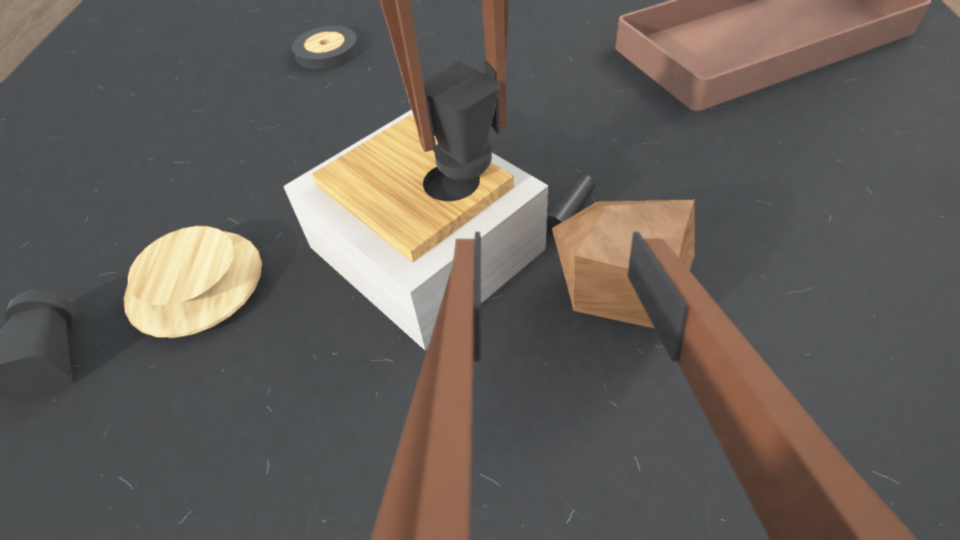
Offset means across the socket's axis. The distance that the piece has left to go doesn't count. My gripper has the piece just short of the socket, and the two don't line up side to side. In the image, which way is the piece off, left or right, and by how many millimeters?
Right, 7.8 mm
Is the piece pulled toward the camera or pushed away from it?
pushed
